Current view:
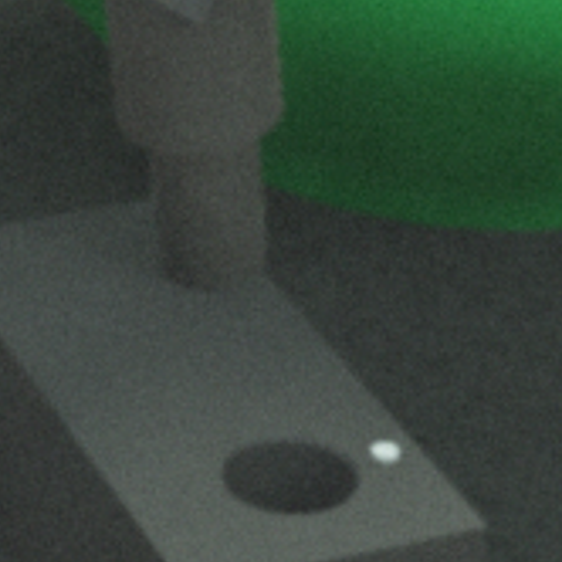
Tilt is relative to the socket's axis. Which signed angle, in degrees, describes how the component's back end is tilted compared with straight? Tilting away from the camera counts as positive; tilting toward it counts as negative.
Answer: -3°

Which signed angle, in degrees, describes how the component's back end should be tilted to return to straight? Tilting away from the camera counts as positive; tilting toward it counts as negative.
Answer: +3°

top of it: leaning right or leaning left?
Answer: left

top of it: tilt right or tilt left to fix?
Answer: right

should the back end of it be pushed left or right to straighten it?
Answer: right

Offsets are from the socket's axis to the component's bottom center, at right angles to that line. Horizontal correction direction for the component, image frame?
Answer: right

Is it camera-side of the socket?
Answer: No.
